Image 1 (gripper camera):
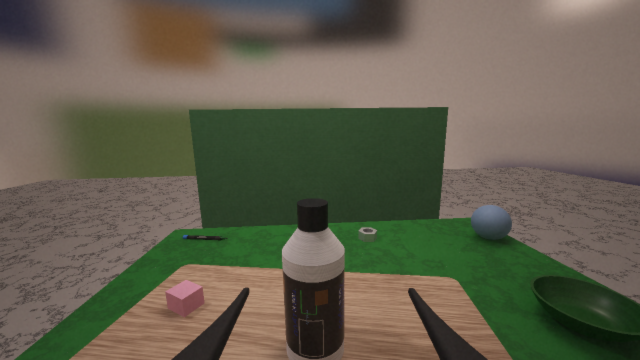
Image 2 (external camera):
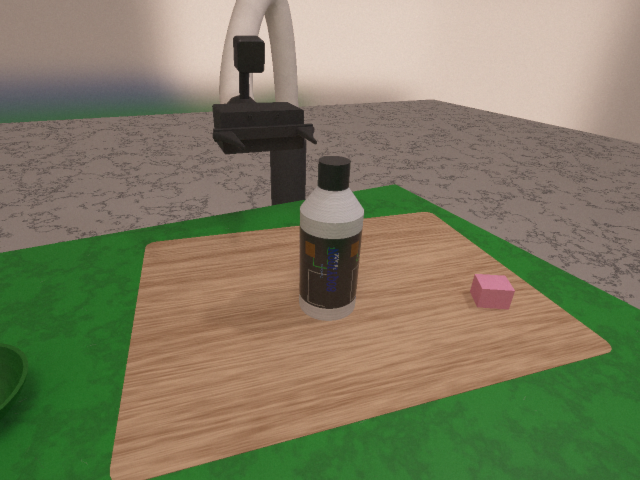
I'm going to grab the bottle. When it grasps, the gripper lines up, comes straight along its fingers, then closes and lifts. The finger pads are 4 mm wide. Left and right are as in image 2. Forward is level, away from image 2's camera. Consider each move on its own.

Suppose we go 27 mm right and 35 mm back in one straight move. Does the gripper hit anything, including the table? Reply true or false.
false

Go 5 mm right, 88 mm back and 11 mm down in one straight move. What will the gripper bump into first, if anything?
Nothing

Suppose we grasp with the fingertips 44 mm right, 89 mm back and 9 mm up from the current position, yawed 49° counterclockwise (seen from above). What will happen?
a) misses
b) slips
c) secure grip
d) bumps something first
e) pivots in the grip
b

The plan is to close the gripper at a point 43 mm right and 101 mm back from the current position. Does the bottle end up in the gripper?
Yes

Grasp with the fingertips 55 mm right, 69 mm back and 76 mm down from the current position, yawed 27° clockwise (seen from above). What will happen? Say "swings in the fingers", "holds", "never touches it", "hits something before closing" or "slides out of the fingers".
slides out of the fingers

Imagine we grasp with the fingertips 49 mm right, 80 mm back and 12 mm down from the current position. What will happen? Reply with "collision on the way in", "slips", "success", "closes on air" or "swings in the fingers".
slips

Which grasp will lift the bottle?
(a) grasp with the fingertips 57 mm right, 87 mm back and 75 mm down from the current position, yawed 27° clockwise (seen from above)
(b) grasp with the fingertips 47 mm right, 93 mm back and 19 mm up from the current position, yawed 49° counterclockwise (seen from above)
(a)

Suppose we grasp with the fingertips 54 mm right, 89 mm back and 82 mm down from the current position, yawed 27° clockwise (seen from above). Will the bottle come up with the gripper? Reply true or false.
true

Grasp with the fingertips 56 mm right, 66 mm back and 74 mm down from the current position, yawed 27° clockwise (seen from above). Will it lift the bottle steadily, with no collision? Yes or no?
No

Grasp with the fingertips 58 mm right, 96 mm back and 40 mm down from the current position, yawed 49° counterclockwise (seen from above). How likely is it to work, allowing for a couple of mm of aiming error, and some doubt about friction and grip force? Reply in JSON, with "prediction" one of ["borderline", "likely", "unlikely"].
{"prediction": "likely"}
